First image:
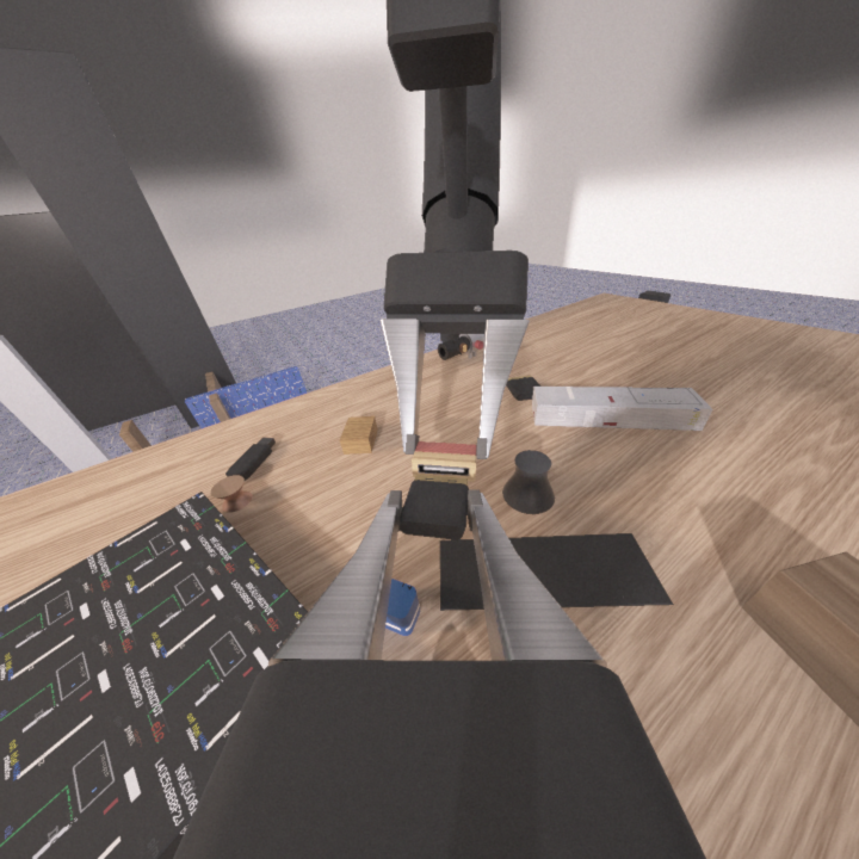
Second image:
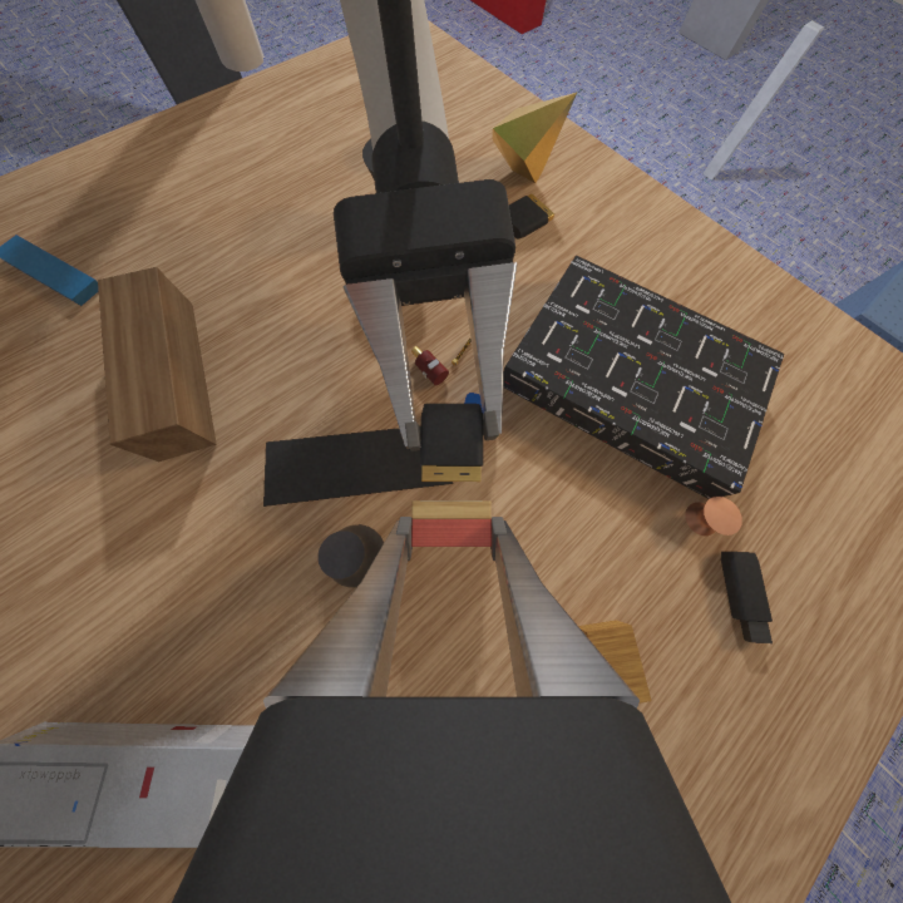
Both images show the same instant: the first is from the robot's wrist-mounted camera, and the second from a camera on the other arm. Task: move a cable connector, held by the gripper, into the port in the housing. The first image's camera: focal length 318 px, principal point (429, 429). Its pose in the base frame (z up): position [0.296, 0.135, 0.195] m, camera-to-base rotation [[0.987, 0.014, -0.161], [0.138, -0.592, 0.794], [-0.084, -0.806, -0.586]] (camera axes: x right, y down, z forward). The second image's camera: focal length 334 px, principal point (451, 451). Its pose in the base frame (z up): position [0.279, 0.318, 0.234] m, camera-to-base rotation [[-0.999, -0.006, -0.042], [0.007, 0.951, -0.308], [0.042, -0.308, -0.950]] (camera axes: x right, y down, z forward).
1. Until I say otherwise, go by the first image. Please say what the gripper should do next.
It's lined up and straight, so slide it straight in.

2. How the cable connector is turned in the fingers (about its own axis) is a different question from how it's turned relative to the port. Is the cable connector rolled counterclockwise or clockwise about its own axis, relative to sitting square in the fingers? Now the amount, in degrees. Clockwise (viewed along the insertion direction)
0.3° counterclockwise
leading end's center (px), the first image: (441, 479)
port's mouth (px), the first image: (443, 470)
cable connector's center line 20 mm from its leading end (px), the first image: (437, 500)
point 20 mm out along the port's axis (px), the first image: (439, 488)
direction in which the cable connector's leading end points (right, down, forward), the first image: [0.16, -0.46, 0.88]
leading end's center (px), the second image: (451, 481)
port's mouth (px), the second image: (451, 500)
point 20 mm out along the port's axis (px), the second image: (451, 464)
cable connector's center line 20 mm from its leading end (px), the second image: (451, 446)
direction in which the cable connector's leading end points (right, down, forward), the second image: [-0.01, 0.99, -0.15]
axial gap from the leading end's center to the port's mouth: 11 mm
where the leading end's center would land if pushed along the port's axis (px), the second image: (451, 500)
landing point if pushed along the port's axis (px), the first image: (443, 470)
